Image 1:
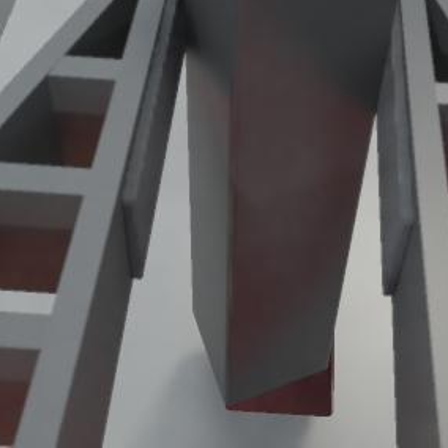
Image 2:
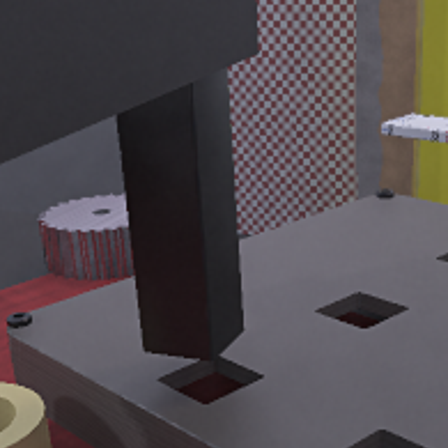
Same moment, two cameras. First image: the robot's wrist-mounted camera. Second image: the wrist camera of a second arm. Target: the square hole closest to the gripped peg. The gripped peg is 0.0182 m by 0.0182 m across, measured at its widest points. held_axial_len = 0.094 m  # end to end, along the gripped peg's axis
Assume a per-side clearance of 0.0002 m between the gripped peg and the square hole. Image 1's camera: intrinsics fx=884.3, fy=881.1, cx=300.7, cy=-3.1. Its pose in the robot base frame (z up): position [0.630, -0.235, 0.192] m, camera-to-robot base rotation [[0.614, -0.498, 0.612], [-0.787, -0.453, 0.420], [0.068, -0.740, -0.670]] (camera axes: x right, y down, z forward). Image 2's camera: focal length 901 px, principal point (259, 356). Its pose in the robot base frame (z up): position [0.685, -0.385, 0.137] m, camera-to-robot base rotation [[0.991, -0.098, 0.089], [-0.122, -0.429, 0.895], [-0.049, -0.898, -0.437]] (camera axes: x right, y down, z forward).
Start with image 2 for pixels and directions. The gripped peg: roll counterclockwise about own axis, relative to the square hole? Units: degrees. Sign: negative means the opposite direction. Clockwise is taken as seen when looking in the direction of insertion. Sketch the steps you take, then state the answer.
Across its lower end, its midline runs from (160, 335) to (230, 345)
Matched to the square hole, that would run from (170, 329) to (219, 351)
So it's rolled about 24° counterclockwise
Final answer: 24
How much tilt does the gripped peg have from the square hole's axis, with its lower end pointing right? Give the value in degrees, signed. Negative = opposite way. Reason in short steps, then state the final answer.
Lower end at (194, 340)
50 mm back along its center line: (175, 125)
If it were straight, that would be at (175, 125)
The difference has a component of 0.0 px left
At about 4.76 px/mm, that's 0.0 / 4.76 = 0.0 mm
Its top leans asin(0.0 / 50) = 0° that way
Final answer: 0
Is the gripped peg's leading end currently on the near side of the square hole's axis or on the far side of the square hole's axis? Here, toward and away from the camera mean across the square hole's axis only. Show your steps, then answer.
Image 2: lower end at (194, 340), square hole at (210, 378)
Image 1: lower end at (259, 336), square hole at (281, 359)
Let g be the gap along the axis, d the offset away from image 2's camera, and s the offset to the right in image 2
s ≈ -2.9 mm
In image 2 it looks 9.1 mm out along the axis: 0.89 g + 0.46 d = 9.1
In image 1 it looks -4.2 mm across the axis (right is positive): -0.83 d + 0.56 s = -4.2
Solving: g = 8.6 mm, d = 3.1 mm
Final answer: far side
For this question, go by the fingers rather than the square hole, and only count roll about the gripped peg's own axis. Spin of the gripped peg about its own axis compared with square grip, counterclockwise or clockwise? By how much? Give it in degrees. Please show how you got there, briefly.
Across its lower end, its midline runs from (160, 335) to (230, 345)
Square in the fingers, that would run from (170, 329) to (219, 351)
So it's rolled about 24° counterclockwise
Final answer: 24° counterclockwise
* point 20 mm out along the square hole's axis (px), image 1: (288, 302)
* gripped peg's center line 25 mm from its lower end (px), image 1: (264, 257)
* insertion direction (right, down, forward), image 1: [-0.07, 0.74, 0.67]
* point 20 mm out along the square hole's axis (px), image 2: (203, 299)
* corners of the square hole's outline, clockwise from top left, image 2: (154, 379), (214, 353), (266, 376), (205, 405)
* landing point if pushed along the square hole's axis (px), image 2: (197, 373)
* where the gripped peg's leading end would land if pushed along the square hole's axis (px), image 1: (257, 360)
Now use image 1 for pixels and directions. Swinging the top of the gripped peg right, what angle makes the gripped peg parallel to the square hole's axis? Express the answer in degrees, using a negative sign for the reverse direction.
0
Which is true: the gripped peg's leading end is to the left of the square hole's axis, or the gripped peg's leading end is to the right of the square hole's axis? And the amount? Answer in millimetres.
4.2 mm left
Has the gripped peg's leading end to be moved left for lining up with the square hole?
no
